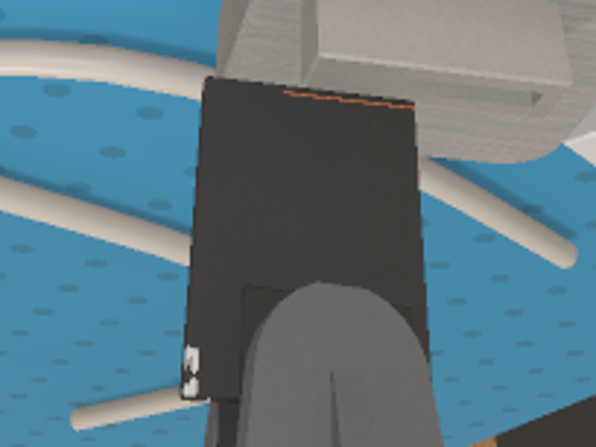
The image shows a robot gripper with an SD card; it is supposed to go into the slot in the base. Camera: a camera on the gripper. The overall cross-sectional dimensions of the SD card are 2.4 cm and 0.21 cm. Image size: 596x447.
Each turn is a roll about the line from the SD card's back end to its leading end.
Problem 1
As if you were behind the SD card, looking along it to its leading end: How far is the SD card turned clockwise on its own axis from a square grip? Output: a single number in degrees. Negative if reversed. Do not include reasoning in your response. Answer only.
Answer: -8.7
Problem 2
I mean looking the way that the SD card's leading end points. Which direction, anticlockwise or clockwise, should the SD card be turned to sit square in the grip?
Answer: clockwise
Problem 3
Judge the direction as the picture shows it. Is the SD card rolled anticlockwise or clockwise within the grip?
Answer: anticlockwise
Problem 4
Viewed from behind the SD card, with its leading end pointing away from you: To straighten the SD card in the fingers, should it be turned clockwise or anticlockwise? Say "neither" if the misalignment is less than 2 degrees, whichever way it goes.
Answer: clockwise
